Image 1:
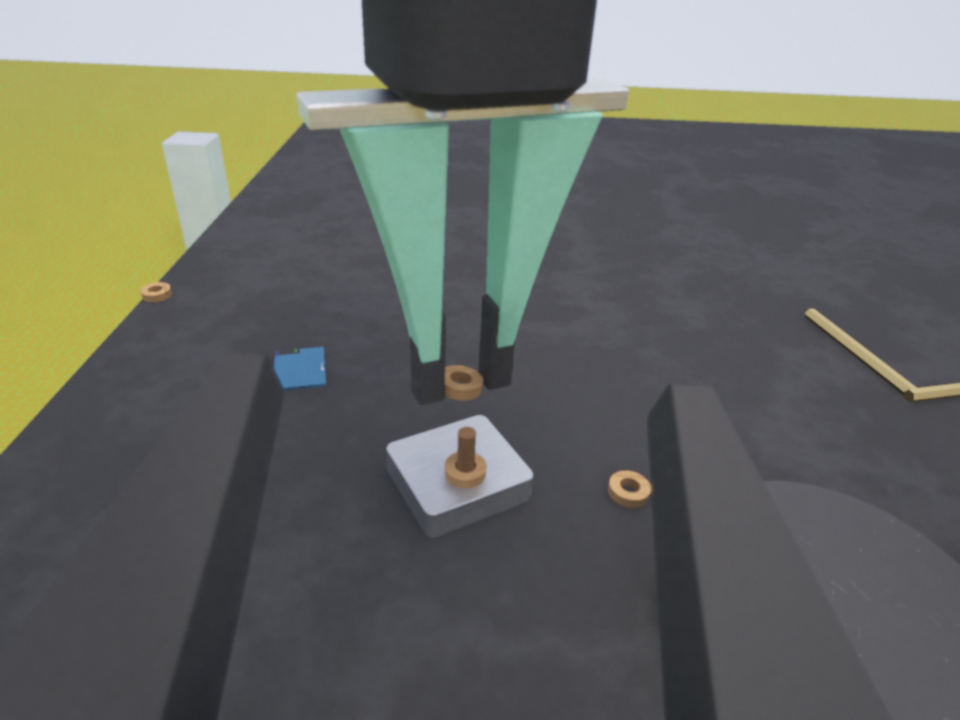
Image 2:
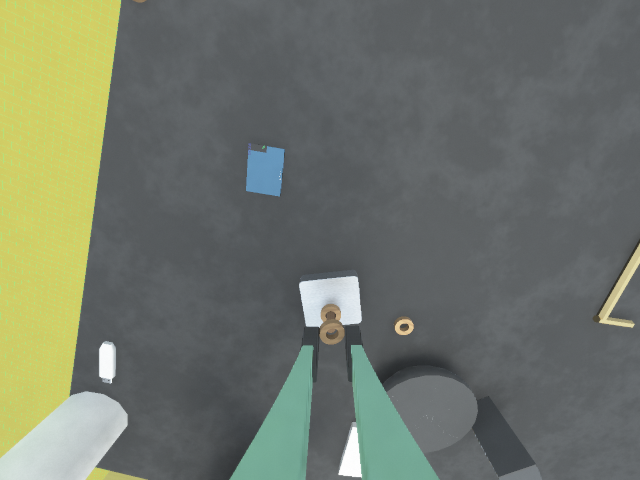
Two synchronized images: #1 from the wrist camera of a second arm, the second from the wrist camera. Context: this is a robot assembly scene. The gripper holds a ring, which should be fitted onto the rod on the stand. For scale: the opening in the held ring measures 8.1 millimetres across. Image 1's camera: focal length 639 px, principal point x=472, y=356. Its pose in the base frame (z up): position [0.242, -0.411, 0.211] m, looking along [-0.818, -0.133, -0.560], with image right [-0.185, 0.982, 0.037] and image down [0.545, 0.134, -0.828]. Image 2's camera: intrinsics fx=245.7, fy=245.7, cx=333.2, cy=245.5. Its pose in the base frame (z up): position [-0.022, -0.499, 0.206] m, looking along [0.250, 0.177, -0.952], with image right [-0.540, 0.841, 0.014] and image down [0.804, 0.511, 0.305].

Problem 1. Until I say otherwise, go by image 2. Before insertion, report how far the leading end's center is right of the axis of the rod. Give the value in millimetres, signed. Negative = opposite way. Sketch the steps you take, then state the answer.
Leading end at x=331, y=329, rod at x=330, y=328
Gap along the axis ≈ 13.3 mm
Pushed straight on, it lands at x=331, y=317
Its miss has a component of 0.4 px right
Scale that way ≈ 1.43 px/mm
Offset = 0.4 / 1.43 = 0.3 mm
Final answer: 0.3
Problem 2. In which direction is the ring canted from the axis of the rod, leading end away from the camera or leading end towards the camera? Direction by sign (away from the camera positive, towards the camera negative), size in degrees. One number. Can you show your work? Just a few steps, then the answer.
If it were straight, the ring would be seen about 37° from end-on
It's seen about 38° from end-on
Its tail end leans 38 - 37 = 1° away from the camera, so its leading end points towards the camera
Final answer: -1
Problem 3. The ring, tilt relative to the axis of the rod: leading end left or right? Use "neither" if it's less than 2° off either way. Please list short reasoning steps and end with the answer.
Leading end at x=331, y=329
10 mm back along its center line: x=333, y=339
If it were straight, that would be at x=331, y=339
The difference has a component of 2.2 px right
At about 1.66 px/mm, that's 2.2 / 1.66 = 1.3 mm
Its tail end leans asin(1.3 / 10) = 7° that way, so its leading end points left
Final answer: left
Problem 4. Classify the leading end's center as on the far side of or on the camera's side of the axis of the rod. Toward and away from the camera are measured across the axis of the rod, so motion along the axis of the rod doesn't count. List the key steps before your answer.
Image 2: leading end at x=331, y=329, rod at x=330, y=328
Image 1: leading end at x=459, y=388, rod at x=467, y=432
Let g be the gap along the axis, d the offset away from image 2's camera, and s the offset to the right in image 2
s ≈ 0.3 mm
In image 2 it looks 0.3 mm out along the axis: 0.59 g + 0.8 d = 0.3
In image 1 it looks 15.8 mm out along the axis: 0.76 g - 0.6 d + 0.26 s = 15.8
Solving: g = 13.3 mm, d = -9.4 mm
Final answer: camera's side
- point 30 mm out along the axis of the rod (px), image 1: x=470, y=364
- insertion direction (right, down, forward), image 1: [-0.04, 0.83, 0.56]
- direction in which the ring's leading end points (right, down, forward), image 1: [-0.16, 0.84, 0.52]
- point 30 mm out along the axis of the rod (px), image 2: x=331, y=360
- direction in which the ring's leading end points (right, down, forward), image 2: [-0.14, -0.31, 0.94]
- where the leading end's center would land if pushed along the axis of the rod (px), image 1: x=458, y=416
